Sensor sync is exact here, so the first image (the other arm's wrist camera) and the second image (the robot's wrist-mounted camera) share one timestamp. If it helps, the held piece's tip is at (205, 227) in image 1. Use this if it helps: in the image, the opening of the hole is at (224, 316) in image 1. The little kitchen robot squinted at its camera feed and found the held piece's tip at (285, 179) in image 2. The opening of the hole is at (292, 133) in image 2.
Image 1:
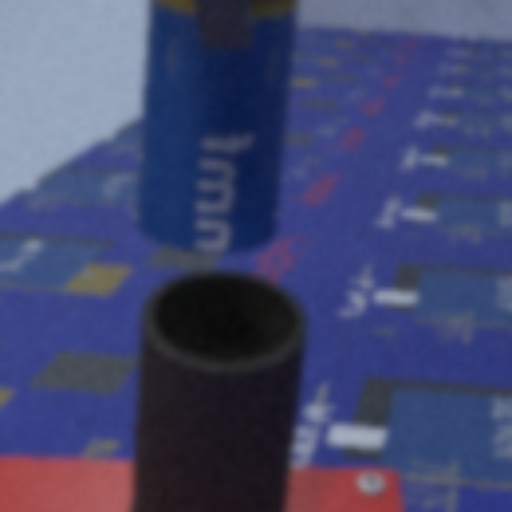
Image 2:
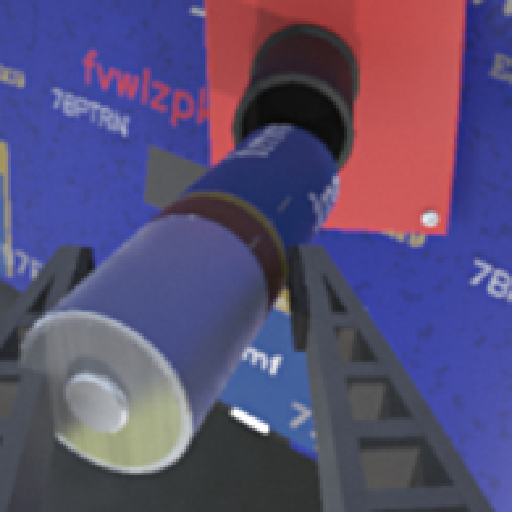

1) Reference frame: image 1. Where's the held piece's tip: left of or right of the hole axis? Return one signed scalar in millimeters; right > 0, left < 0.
-3.9
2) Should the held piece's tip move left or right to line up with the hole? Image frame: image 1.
Right
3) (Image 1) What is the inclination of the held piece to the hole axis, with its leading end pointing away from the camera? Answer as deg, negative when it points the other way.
-12
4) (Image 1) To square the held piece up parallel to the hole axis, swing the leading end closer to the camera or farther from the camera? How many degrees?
12° farther
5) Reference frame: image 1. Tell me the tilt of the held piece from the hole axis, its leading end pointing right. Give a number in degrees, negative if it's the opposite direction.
0
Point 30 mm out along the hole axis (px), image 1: (238, 148)
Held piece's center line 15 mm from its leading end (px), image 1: (213, 131)
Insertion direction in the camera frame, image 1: [-0.06, 0.78, 0.63]
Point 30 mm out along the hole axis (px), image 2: (280, 187)
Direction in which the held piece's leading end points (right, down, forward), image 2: [0.36, -0.47, 0.81]
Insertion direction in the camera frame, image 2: [0.16, -0.51, 0.85]
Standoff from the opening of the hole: 16.0 mm
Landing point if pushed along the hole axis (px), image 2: (291, 151)
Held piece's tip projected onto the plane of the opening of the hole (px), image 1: (198, 314)
